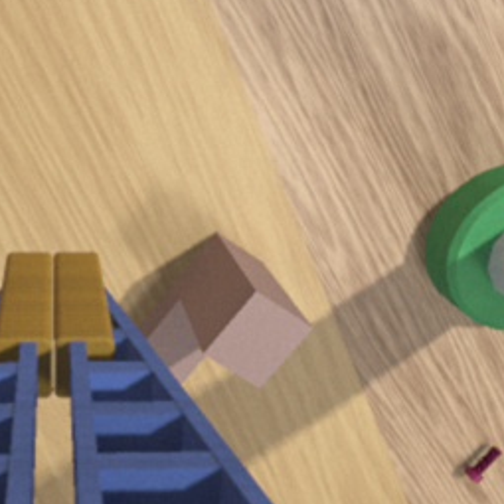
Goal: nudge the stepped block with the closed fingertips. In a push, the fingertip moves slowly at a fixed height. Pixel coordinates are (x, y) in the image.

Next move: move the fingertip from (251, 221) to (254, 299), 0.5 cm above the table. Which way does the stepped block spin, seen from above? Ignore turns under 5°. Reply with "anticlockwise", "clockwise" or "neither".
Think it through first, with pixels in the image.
In the image, it goes mostly down.
The center of mass is at (220, 312). Projected to the push's height, it's at (209, 290).
The push's line passes right of the center of mass.
Pushing down, right of the center of mass, turns it clockwise.
Answer: clockwise
